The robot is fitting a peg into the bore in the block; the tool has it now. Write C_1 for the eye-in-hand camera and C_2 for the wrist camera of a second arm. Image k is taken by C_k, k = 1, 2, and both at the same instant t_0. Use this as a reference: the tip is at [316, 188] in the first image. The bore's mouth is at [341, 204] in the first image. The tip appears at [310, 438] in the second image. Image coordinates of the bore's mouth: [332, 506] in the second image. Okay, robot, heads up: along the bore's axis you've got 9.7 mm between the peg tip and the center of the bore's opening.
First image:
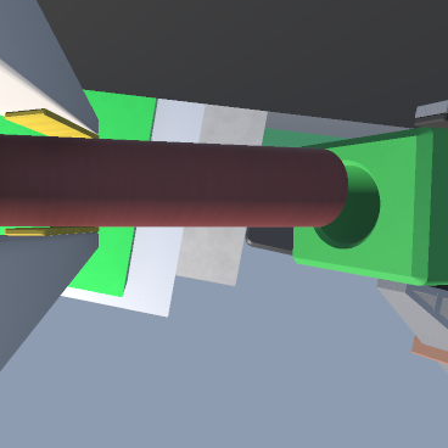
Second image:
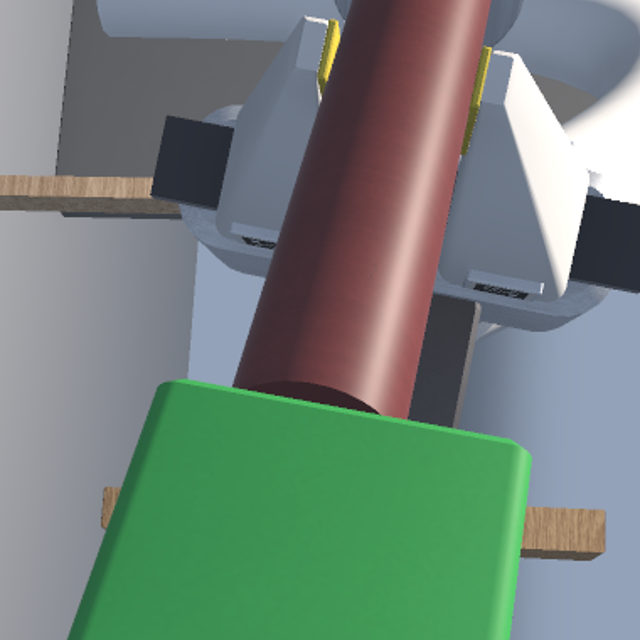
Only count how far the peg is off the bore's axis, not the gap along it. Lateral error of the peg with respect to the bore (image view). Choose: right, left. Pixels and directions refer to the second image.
Left
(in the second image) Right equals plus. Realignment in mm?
4.5 mm
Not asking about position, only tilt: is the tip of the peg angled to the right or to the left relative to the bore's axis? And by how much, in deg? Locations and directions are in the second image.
0°
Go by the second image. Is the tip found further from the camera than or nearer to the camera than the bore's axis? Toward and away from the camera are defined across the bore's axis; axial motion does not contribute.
further
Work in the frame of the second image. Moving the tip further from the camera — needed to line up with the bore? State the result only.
no
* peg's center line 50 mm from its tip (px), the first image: [148, 184]
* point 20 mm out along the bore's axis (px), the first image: [280, 204]
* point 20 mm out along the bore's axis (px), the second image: [364, 372]
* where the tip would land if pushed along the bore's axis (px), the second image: [293, 504]
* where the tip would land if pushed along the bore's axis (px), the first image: [345, 188]
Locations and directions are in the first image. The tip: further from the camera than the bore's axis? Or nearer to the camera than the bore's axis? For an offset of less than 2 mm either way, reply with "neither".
neither
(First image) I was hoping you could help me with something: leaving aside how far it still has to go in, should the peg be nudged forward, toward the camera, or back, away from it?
back
